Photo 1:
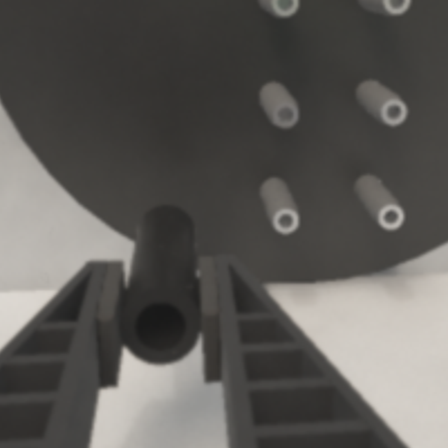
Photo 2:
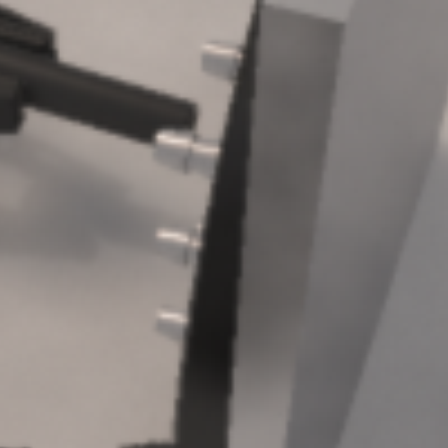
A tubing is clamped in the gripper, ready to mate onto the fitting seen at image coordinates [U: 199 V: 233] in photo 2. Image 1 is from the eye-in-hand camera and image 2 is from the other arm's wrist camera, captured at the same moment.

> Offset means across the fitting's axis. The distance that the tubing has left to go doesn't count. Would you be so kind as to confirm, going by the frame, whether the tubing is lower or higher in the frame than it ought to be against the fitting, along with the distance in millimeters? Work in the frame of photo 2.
Higher, 18.2 mm

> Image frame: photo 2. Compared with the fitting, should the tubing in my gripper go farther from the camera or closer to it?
It should go closer to the camera.

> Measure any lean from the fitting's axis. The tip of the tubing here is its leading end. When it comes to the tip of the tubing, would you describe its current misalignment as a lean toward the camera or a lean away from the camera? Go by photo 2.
Away

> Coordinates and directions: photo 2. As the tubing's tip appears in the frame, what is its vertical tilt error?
Tip tilted down
